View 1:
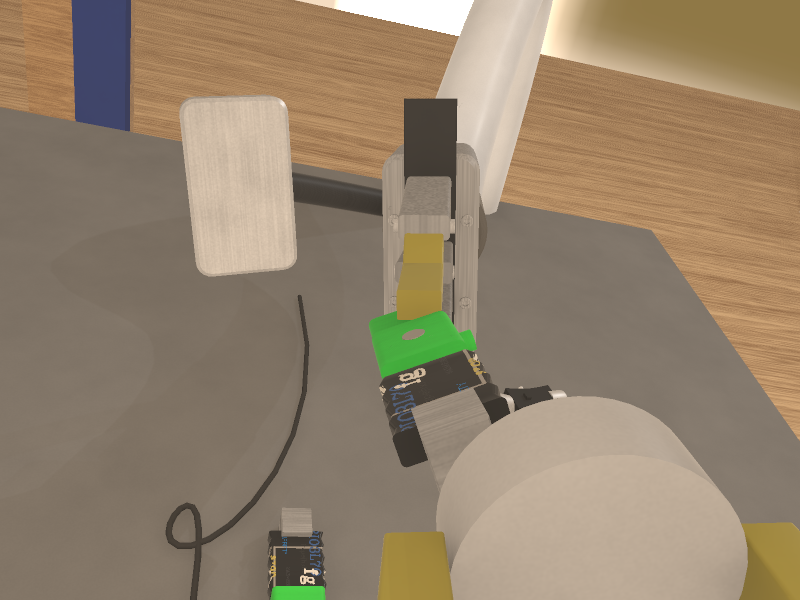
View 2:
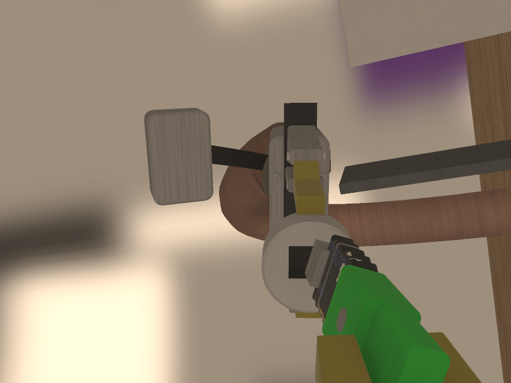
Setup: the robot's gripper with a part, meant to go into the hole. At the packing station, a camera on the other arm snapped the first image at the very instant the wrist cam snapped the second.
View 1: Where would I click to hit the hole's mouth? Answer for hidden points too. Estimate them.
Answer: [545, 497]

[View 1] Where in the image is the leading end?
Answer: [465, 459]

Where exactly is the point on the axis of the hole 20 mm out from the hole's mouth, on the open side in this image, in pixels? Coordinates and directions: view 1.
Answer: [518, 432]

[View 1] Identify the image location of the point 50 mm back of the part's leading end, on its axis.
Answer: [423, 364]

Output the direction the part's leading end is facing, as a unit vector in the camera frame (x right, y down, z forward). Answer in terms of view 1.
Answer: [0.13, 0.28, -0.95]

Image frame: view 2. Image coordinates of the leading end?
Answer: [327, 260]

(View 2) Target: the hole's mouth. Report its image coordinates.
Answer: [305, 262]

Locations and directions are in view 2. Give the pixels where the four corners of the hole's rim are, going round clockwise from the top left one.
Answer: [288, 246], [323, 246], [322, 278], [288, 278]

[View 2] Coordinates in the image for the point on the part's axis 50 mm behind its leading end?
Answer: [362, 318]

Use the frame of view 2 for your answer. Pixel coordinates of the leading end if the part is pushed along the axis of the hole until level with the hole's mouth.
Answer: [321, 240]

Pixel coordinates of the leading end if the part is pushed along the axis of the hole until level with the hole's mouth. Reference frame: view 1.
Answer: [484, 532]

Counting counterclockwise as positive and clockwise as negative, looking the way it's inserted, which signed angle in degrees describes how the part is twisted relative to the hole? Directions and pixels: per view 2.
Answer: -16.9°

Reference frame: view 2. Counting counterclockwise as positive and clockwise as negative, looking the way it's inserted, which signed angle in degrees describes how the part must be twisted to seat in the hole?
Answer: 16.9°

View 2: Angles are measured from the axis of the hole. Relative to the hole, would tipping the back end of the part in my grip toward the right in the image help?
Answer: No

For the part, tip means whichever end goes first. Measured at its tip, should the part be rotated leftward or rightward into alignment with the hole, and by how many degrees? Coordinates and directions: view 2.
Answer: Rightward, 5.0°

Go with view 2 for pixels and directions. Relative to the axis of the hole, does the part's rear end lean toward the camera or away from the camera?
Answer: toward

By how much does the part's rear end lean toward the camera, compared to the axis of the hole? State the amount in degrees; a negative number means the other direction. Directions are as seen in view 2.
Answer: 3.1

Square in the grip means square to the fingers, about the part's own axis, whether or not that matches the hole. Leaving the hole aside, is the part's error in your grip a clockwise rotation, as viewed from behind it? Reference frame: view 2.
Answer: Yes

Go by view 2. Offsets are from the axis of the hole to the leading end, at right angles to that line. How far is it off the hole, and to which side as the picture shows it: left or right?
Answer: 8.4 mm to the right

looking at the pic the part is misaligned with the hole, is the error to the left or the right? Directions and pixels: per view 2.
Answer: to the right

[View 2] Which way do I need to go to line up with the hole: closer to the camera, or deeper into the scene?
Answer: Deeper into the scene.

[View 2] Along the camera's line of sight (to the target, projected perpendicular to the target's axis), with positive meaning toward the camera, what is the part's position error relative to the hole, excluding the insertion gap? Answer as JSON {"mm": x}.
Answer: {"mm": 8.0}

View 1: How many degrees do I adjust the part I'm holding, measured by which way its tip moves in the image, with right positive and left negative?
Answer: -5.2°

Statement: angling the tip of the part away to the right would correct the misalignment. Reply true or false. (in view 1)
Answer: false
